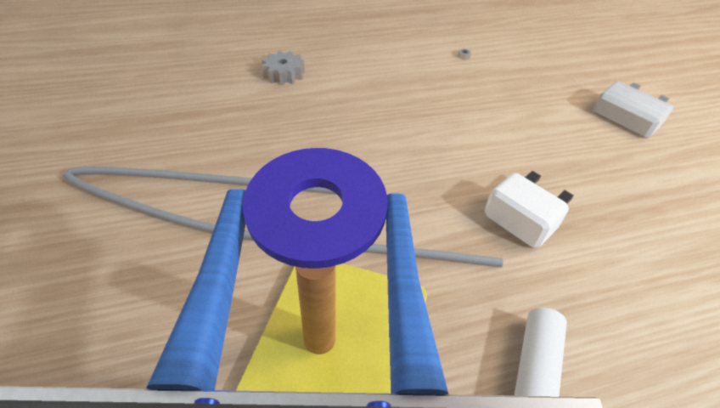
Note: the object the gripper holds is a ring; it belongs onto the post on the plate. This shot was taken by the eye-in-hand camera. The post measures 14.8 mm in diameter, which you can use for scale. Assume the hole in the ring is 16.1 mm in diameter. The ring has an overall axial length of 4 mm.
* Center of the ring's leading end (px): (316, 207)
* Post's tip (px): (315, 262)
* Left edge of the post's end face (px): (294, 263)
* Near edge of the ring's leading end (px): (319, 268)
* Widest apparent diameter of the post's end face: 41 px
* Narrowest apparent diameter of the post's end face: 34 px
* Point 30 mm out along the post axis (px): (312, 207)
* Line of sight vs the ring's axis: 38°
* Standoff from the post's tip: 33.0 mm
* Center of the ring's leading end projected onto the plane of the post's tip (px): (319, 269)
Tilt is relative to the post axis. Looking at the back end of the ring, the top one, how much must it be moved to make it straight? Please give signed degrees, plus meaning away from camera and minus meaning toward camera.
+4°
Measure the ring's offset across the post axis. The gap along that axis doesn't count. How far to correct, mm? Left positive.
1.3 mm
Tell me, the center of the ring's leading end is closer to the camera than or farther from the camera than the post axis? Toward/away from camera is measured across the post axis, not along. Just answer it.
Closer
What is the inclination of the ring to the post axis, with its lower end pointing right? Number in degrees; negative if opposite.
1
